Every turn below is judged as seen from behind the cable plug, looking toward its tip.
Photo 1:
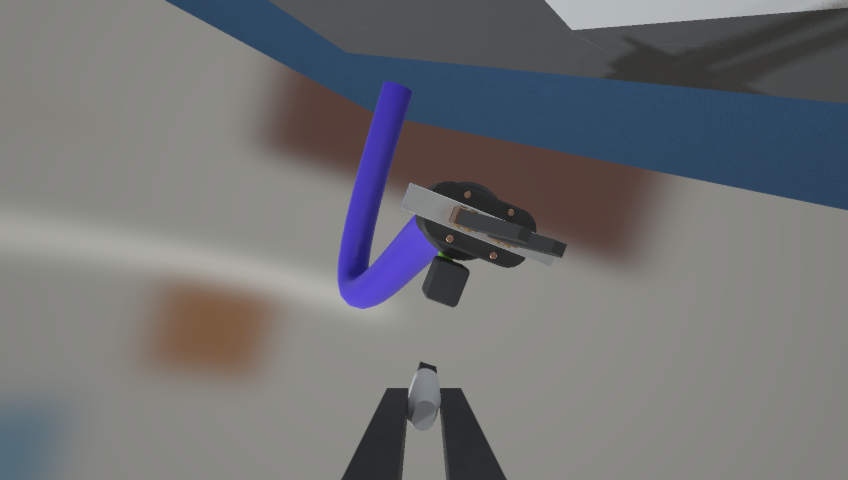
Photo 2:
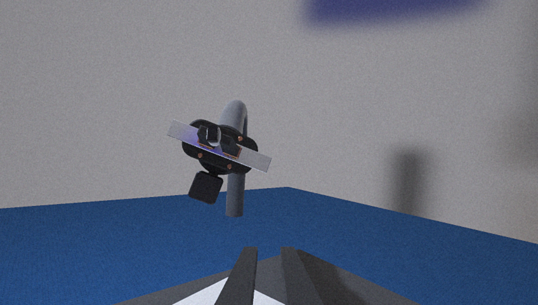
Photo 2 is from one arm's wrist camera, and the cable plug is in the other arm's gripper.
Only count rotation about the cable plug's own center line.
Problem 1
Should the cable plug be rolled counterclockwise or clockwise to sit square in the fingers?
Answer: counterclockwise
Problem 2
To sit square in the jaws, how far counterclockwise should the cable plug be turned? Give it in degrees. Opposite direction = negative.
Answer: +18
